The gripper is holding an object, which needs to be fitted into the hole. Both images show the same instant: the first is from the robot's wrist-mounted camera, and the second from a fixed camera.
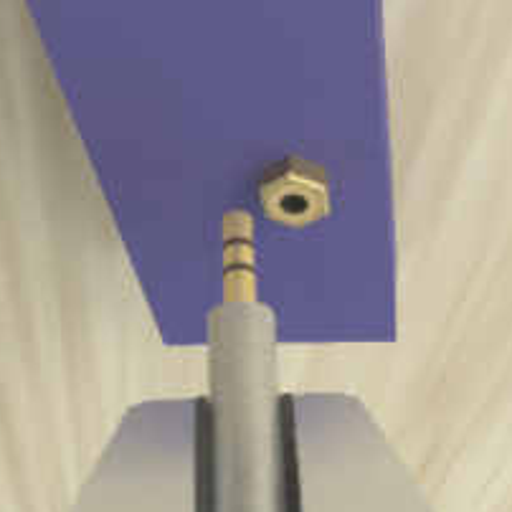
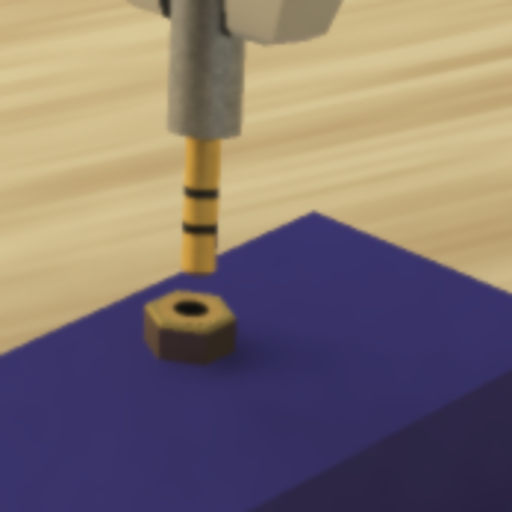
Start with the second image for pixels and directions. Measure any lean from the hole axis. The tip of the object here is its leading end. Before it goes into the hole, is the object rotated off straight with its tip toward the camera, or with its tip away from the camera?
It's rotated with its tip toward the camera.
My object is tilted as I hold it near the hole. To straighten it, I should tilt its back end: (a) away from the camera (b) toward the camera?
b
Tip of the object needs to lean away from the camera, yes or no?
Yes
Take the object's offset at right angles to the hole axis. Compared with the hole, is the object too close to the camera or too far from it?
Too close
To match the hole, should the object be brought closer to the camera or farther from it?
Farther
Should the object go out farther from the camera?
Yes
